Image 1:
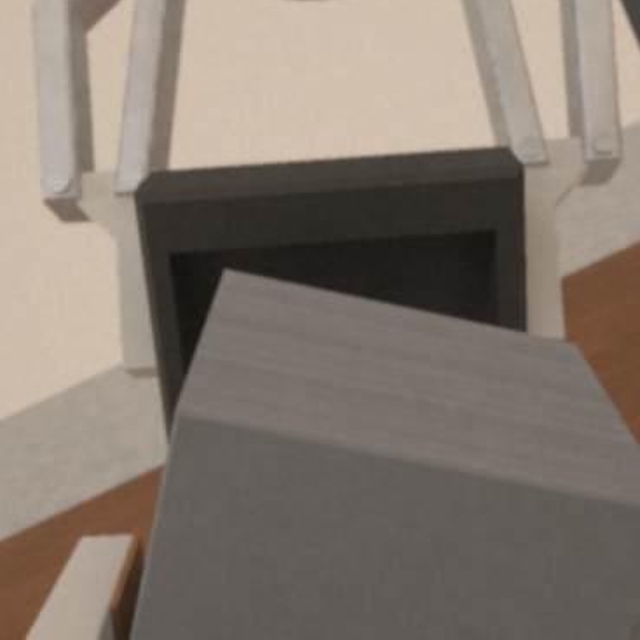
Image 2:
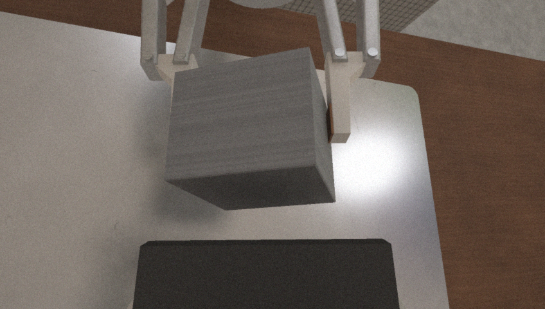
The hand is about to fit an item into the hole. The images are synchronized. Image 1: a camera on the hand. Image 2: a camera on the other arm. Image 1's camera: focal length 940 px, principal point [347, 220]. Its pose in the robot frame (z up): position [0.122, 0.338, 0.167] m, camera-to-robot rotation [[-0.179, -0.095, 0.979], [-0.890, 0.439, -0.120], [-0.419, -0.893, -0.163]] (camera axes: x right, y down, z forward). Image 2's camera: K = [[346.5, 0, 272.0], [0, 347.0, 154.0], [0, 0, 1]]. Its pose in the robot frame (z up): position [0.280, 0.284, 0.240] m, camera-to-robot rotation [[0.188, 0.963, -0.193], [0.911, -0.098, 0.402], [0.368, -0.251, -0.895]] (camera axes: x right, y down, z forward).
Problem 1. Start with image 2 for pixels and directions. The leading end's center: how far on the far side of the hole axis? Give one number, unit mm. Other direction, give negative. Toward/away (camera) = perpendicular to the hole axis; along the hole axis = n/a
+1
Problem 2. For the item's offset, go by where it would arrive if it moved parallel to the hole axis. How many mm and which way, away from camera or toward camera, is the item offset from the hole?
1 mm away from the camera.
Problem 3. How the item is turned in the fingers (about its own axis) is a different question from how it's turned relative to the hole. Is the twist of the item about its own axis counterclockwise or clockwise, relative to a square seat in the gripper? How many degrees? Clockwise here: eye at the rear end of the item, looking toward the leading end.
clockwise, 16°
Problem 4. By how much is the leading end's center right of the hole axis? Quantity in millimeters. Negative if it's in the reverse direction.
-3
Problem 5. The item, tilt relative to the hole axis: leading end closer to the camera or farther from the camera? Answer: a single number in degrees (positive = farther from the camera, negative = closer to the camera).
0
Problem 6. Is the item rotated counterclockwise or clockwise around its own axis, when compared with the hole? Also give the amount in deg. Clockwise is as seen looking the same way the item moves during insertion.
clockwise, 17°
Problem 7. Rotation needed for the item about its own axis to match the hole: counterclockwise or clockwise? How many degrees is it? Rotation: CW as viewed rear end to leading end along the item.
counterclockwise, 17°
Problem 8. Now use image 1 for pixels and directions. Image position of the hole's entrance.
[343, 391]
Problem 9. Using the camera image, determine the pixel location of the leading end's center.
[361, 463]
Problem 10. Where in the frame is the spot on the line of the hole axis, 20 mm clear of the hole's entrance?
[344, 445]
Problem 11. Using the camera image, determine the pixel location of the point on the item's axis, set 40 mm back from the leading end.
[370, 636]
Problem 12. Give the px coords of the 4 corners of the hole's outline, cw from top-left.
[168, 253], [496, 229], [504, 518], [204, 539]
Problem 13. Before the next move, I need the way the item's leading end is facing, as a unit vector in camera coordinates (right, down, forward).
[-0.01, -0.27, 0.96]
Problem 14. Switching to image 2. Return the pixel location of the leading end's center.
[260, 193]
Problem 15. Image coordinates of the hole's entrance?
[267, 252]
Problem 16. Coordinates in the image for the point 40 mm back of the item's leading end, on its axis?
[260, 106]
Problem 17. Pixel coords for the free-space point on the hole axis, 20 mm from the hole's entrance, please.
[266, 201]
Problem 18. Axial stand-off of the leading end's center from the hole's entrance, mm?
24 mm
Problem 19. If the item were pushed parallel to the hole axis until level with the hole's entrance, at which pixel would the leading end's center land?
[260, 252]
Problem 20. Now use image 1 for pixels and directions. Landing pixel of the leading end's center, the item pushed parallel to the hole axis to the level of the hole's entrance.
[358, 397]
